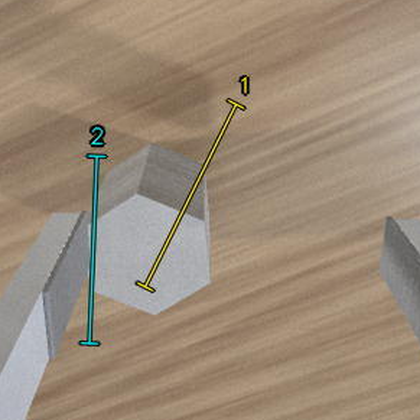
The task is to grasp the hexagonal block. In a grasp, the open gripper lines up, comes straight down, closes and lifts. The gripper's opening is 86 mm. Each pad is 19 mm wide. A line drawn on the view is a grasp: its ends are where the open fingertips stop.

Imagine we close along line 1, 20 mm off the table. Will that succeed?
Yes
